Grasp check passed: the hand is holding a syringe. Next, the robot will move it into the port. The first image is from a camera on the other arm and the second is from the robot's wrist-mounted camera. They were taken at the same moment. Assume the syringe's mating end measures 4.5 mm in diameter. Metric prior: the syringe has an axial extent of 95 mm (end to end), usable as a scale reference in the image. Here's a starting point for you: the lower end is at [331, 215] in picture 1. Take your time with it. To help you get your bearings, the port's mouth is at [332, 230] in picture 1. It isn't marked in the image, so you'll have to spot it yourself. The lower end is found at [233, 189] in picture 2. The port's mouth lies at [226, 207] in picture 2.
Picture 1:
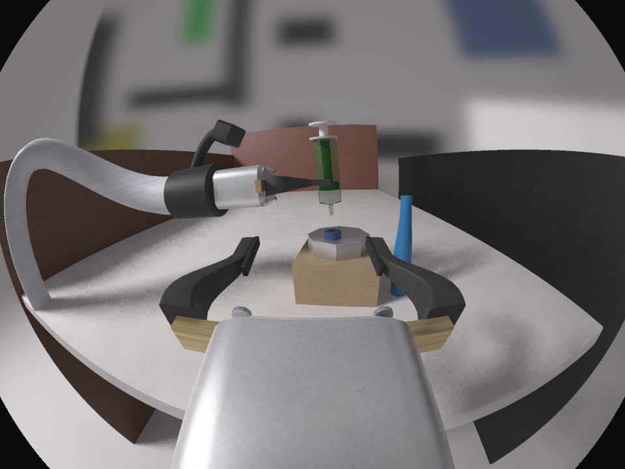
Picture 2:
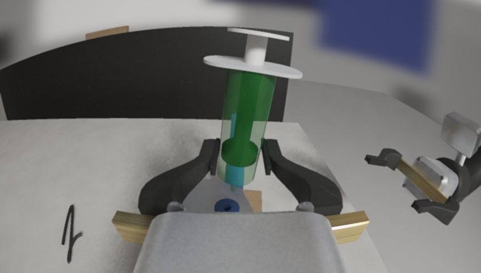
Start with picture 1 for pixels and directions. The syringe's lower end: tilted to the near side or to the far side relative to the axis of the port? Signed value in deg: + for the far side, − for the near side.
4.4
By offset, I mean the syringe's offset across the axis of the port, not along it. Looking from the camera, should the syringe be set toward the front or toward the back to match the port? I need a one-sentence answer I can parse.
It should be set toward the back.
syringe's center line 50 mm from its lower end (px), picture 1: [327, 167]
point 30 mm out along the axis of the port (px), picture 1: [331, 203]
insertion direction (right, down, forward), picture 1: [0.05, 0.96, 0.29]
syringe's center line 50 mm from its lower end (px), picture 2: [244, 120]
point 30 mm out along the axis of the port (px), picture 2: [227, 175]
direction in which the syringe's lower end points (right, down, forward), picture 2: [-0.13, 0.85, 0.50]
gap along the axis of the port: 18.5 mm
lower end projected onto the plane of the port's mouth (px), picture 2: [232, 208]
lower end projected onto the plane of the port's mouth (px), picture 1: [332, 232]
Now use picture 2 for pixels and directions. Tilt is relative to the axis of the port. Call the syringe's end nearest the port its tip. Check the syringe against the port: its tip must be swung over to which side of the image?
Right
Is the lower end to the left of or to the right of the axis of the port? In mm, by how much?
right, 4.0 mm
